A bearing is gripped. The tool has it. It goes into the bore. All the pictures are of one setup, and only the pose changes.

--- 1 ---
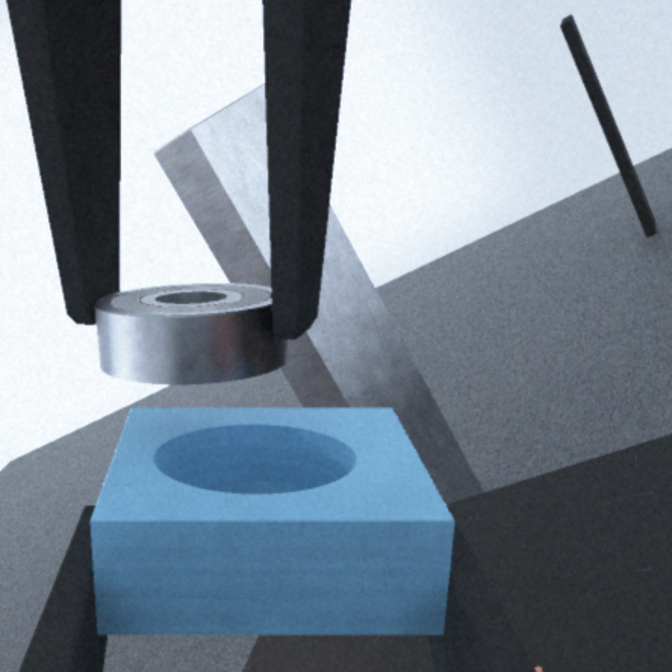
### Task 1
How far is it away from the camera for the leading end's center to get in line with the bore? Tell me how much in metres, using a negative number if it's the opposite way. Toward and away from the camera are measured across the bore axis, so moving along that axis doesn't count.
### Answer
-0.0139
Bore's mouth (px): (254, 455)
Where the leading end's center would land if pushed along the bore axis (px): (195, 427)

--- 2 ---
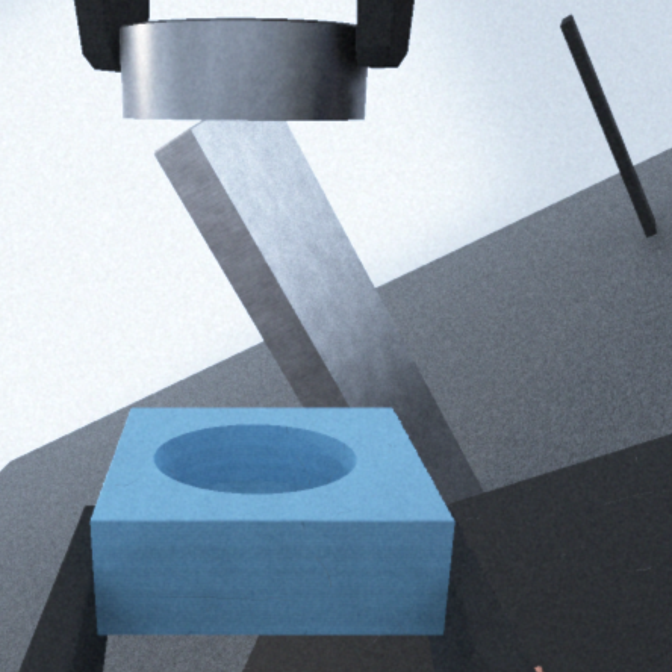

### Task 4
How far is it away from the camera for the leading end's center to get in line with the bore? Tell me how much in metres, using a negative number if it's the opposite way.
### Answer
0.0062
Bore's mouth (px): (254, 455)
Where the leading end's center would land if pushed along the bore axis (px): (242, 470)
